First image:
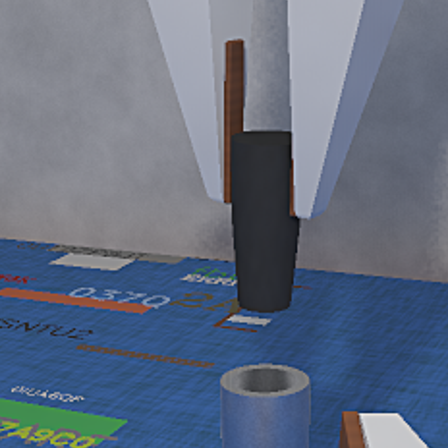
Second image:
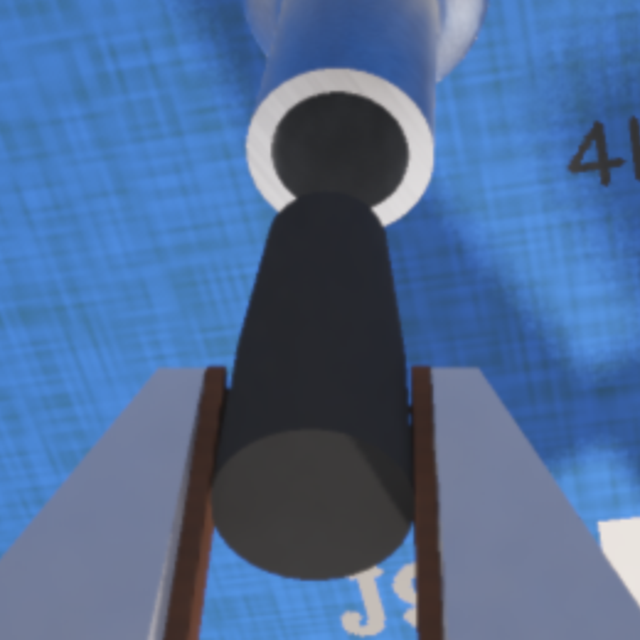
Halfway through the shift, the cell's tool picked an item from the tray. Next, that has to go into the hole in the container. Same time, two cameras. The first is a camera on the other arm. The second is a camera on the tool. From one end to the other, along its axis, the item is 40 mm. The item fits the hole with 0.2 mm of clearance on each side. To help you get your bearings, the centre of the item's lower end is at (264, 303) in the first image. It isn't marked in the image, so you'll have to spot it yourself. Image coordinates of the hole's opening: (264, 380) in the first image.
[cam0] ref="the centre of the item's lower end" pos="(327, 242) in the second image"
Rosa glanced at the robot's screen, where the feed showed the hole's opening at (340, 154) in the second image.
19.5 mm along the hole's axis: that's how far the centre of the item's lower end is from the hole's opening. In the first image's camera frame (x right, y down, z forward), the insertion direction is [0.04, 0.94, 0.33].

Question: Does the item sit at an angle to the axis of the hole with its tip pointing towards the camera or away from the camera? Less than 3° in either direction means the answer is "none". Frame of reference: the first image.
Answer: none

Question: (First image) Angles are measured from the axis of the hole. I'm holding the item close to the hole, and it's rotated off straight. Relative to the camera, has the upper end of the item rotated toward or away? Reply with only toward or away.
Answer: toward

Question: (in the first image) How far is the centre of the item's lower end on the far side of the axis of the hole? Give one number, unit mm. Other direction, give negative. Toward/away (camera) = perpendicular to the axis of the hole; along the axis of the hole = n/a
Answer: 0.1

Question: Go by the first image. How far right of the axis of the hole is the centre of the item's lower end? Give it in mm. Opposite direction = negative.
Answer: 0.1

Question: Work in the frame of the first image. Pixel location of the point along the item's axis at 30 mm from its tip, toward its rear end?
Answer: (266, 179)

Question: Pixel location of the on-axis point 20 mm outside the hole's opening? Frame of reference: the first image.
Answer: (263, 301)

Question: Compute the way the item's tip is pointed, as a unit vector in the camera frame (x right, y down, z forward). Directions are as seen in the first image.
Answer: [0.01, 0.93, 0.37]

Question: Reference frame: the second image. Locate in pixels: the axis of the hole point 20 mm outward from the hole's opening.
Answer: (326, 246)

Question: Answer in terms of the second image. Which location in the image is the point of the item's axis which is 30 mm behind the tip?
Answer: (317, 430)

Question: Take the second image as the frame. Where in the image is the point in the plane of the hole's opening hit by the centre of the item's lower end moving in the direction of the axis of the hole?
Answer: (340, 153)

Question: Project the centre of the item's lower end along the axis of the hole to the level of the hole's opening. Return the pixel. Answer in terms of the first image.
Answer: (265, 380)
